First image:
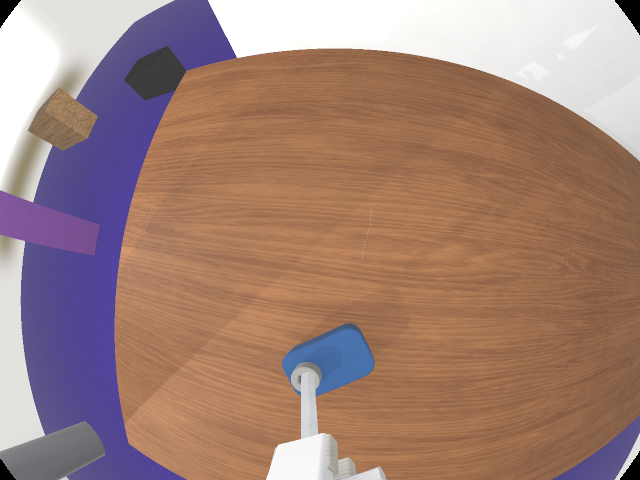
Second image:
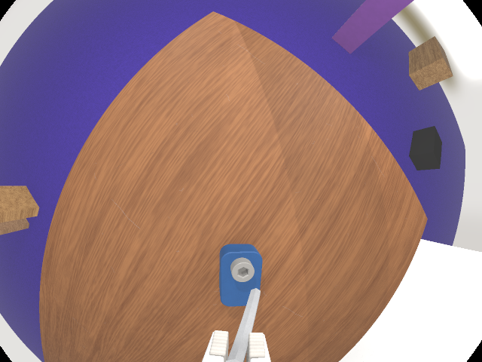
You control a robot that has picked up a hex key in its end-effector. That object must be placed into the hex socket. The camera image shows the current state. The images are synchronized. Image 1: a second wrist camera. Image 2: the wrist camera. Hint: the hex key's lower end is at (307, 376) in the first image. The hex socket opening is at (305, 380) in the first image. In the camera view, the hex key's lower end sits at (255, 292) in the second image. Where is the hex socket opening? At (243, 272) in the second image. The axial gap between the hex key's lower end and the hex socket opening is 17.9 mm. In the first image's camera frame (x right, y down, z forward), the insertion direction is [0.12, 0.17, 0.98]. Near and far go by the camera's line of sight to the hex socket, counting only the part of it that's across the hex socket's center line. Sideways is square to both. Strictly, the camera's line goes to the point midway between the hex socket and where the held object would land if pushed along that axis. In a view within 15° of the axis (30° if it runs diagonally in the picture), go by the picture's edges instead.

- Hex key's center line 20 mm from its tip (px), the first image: (308, 400)
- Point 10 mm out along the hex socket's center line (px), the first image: (302, 386)
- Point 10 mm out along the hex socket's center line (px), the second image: (245, 278)
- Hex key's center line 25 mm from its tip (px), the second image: (250, 311)
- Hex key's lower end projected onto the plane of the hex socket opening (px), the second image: (251, 281)
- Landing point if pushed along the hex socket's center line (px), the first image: (312, 366)
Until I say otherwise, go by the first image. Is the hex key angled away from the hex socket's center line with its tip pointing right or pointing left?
Left
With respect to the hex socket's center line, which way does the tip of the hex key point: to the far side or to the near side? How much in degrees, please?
13° to the near side
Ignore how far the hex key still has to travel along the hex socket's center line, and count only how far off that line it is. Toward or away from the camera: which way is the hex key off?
Toward the camera
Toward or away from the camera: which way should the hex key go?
Away from the camera
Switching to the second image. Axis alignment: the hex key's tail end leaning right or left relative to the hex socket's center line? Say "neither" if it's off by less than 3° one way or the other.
Left
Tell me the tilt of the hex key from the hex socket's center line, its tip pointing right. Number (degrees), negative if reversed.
19
